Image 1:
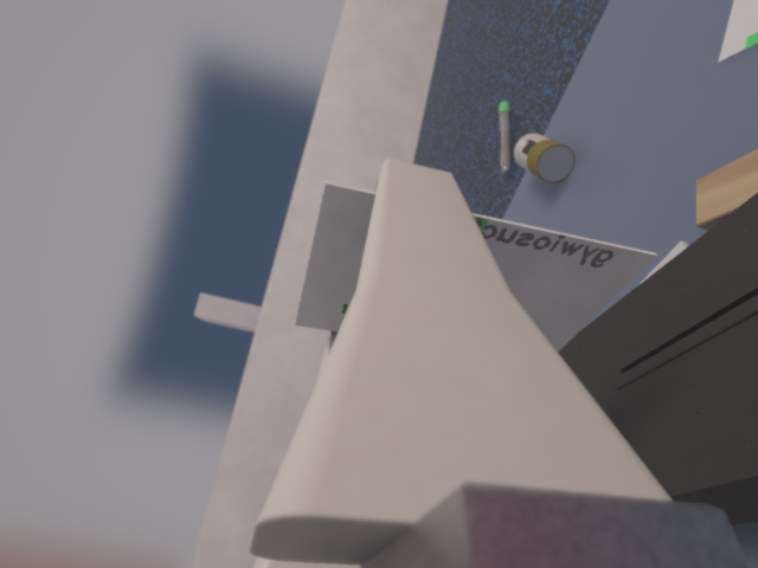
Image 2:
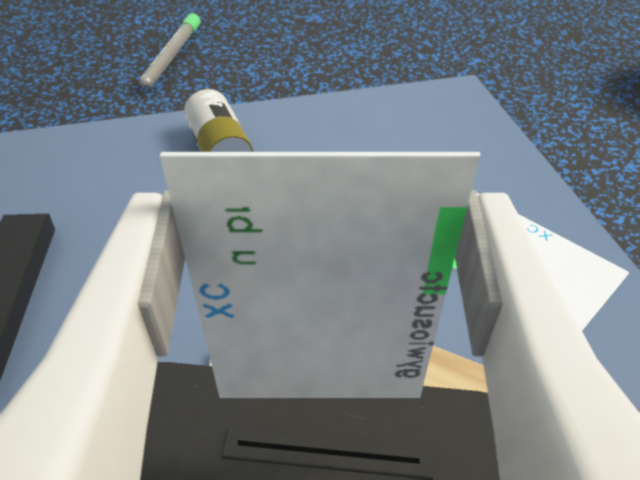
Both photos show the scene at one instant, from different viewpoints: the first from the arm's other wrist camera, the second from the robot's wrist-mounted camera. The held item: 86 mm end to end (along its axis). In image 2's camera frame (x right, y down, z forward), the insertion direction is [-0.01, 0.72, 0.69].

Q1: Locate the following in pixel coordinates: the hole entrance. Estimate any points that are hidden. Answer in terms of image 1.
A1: (681, 335)

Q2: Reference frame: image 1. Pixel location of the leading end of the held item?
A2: (593, 316)

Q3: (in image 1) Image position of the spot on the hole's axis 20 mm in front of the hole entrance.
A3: (623, 320)

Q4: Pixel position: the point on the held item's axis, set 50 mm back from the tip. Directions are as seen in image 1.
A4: (436, 288)

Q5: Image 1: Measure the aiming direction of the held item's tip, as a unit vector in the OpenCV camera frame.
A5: [0.97, 0.17, 0.19]

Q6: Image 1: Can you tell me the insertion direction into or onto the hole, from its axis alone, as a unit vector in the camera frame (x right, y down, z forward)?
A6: [0.96, 0.24, 0.14]

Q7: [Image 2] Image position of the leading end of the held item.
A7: (319, 396)

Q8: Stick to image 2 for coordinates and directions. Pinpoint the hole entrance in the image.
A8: (327, 451)

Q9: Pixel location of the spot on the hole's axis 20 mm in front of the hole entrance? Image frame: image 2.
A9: (328, 416)

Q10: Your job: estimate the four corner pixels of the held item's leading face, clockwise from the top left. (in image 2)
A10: (225, 395), (414, 395), (414, 398), (225, 398)

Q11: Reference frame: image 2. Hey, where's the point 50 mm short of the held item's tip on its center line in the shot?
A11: (319, 283)

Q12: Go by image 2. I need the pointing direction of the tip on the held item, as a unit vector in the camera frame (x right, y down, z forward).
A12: [0.00, 0.66, 0.75]

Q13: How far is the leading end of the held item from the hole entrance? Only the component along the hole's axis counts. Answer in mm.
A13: 27.8 mm

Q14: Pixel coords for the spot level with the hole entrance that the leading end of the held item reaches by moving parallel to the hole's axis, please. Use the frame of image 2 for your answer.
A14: (319, 447)

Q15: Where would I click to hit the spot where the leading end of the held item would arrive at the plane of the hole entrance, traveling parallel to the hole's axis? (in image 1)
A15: (674, 337)

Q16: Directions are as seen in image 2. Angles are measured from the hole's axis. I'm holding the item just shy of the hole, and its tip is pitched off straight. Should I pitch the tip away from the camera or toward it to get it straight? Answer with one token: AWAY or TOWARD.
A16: TOWARD

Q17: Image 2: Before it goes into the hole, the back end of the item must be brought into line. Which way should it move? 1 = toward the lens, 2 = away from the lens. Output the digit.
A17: 2

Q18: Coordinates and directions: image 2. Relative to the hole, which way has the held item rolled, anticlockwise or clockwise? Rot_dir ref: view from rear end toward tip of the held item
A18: anticlockwise

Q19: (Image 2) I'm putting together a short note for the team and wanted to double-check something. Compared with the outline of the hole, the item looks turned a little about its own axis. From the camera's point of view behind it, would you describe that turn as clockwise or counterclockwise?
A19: Counterclockwise

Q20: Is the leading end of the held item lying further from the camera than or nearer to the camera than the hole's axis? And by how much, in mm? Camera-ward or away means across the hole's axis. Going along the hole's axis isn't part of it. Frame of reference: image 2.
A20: further, 1.2 mm

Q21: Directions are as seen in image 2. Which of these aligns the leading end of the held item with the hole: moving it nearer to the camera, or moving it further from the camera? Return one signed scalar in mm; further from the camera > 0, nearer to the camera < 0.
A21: -1.2

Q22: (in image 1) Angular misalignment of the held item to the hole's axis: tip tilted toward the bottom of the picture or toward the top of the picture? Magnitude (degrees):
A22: up, 4°

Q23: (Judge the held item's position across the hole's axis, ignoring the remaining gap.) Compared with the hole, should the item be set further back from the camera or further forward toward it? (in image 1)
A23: Further forward
